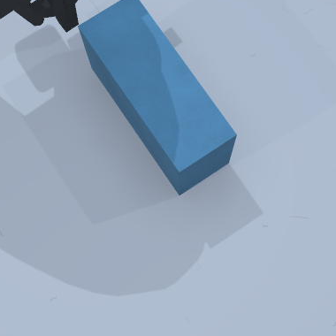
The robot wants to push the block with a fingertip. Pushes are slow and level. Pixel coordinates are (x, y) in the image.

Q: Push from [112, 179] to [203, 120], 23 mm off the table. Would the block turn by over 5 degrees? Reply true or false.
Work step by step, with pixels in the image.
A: In the image, it goes mostly right.
The center of mass is at [157, 98]. Projected to the push's height, it's at [158, 103].
The push's line passes below the center of mass.
Pushing right, below the center of mass, turns it counterclockwise.
Answer: true
